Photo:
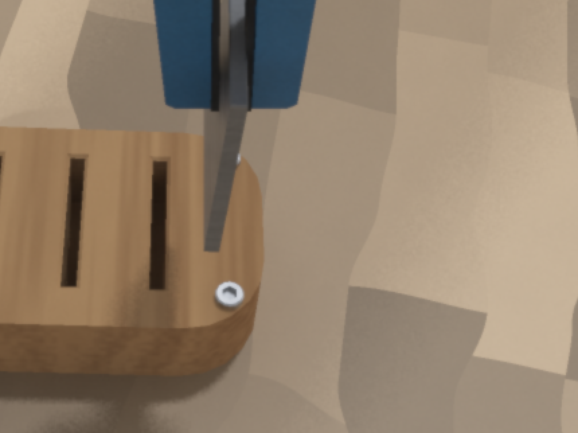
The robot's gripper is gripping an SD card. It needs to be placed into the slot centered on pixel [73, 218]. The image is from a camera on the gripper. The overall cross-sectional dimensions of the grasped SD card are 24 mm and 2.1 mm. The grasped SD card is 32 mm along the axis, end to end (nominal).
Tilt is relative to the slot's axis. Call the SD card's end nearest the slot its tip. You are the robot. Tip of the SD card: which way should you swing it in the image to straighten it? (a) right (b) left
a
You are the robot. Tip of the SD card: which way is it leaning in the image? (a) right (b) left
b
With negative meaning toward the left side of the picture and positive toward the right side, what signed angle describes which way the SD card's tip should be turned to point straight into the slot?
+2°
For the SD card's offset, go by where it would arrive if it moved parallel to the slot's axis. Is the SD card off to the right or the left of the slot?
It's off to the right.
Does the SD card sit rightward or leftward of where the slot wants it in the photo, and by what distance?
Rightward, 20.0 mm
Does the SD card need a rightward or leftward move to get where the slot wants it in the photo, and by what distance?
Leftward, 20.0 mm
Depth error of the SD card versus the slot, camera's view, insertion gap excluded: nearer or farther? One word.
nearer
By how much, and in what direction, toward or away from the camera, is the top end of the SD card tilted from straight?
2° toward the camera
